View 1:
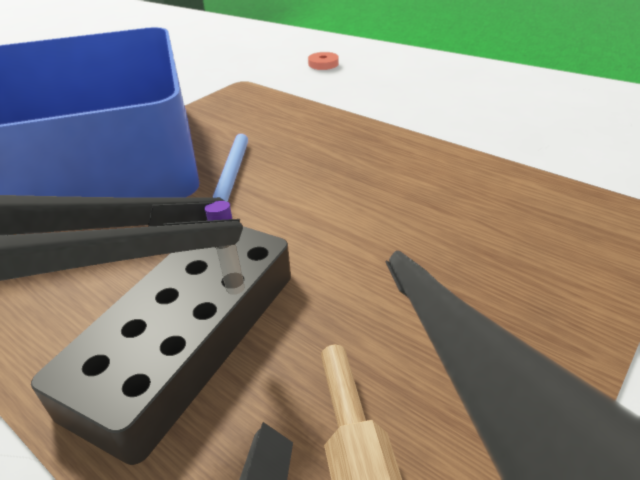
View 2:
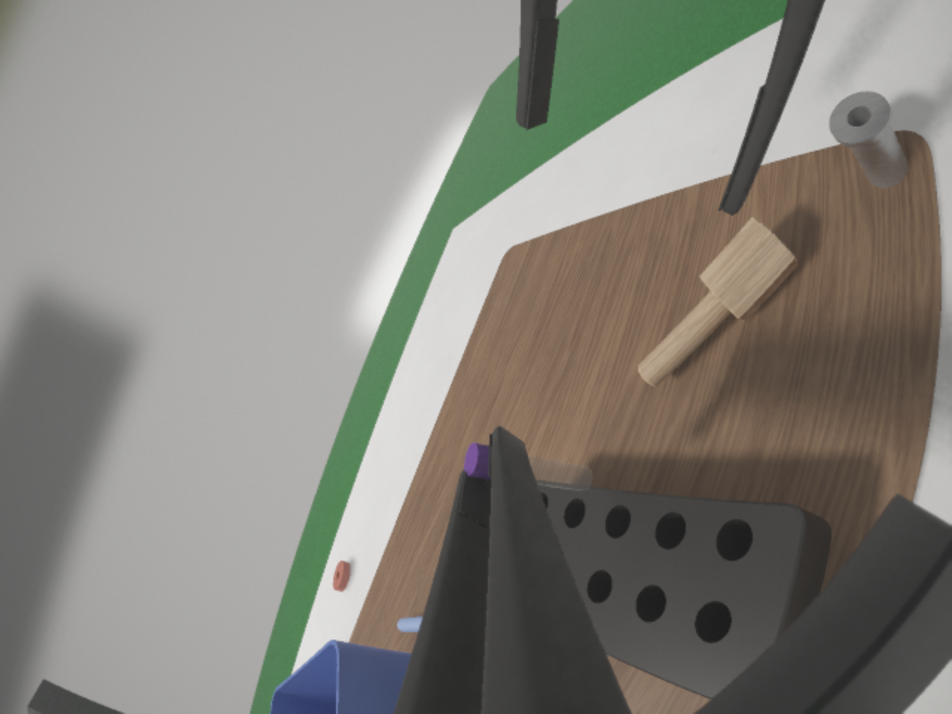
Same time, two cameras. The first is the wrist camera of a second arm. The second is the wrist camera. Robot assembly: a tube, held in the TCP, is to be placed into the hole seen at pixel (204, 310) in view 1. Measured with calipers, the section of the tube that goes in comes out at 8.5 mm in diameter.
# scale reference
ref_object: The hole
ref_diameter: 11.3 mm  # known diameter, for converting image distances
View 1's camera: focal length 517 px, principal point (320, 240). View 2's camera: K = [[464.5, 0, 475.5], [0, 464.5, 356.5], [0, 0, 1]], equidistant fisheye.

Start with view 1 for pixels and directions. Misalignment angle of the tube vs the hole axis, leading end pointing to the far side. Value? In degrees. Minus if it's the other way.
-10
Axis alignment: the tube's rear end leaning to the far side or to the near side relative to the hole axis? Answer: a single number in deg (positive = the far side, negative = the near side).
10
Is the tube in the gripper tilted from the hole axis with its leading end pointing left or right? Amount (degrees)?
1 deg right
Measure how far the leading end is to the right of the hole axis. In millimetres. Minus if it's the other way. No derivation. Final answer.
15.5
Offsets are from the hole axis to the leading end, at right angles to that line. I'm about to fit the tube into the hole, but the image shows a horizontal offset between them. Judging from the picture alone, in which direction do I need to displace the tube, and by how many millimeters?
Left, 15.5 mm.
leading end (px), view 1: (235, 289)
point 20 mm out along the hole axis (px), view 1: (196, 279)
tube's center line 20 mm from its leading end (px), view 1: (227, 251)
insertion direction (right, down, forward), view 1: [0.04, 0.78, 0.63]
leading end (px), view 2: (586, 479)
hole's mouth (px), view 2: (617, 521)
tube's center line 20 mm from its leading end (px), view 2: (534, 470)
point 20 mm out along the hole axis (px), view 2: (573, 509)
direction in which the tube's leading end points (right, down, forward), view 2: [0.91, 0.25, 0.32]
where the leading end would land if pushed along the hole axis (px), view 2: (604, 485)
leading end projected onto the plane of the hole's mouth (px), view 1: (238, 304)
